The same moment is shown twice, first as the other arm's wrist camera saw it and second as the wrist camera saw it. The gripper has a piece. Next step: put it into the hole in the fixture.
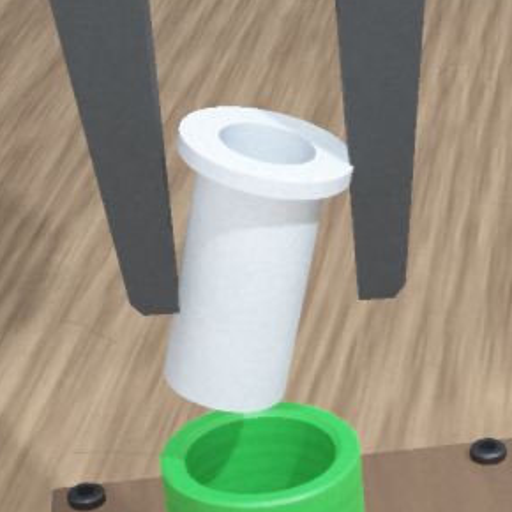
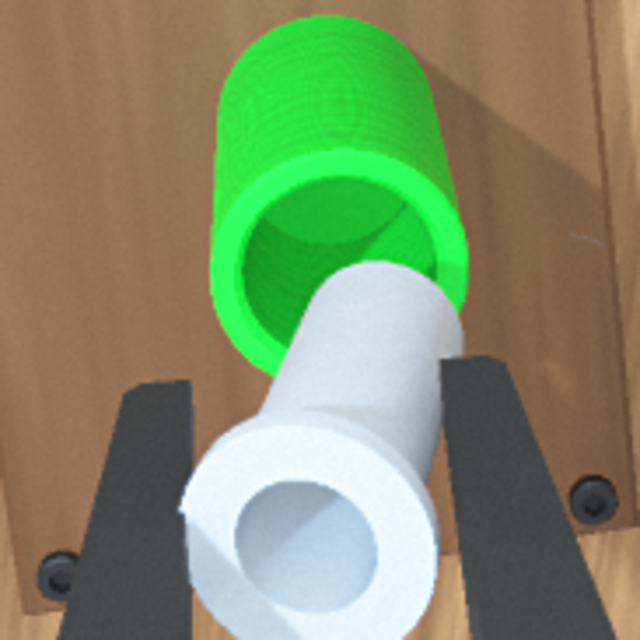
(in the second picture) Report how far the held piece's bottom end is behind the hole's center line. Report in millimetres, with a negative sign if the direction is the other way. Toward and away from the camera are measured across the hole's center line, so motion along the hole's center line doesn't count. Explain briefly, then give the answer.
The second picture: tip at (383, 337), hole at (340, 274)
The first picture: tip at (224, 380), hole at (260, 449)
Let g be the gap along the axis, d the offset away from the second picture's camera, and s the offset to the right in the second picture
s ≈ 3.3 mm
In the second picture it looks 5.7 mm out along the axis: 0.46 g + 0.89 d - 0.02 s = 5.7
In the first picture it looks 8.6 mm out along the axis: 0.86 g + 0.52 d - 0.01 s = 8.6
Solving: g = 8.9 mm, d = 1.9 mm
Answer: 1.9
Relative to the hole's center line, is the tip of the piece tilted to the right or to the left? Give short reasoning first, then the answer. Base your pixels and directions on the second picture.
Tip at (383, 337)
30 mm back along its center line: (306, 545)
If it were straight, that would be at (410, 546)
The difference has a component of 104.0 px to the left
At about 13.66 px/mm, that's 104.0 / 13.66 = 7.6 mm
Its tail end leans asin(7.6 / 30) = 15° that way, so its tip points to the right
Answer: Right
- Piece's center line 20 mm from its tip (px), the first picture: (252, 227)
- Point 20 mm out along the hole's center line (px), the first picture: (244, 301)
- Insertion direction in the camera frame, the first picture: [0.02, 0.82, 0.58]
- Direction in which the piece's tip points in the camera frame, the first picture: [-0.24, 0.81, 0.54]
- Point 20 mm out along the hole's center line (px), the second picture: (351, 389)
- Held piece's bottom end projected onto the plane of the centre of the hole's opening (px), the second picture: (377, 288)
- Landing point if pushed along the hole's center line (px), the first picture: (232, 444)
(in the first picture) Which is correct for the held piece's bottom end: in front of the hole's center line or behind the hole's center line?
Behind
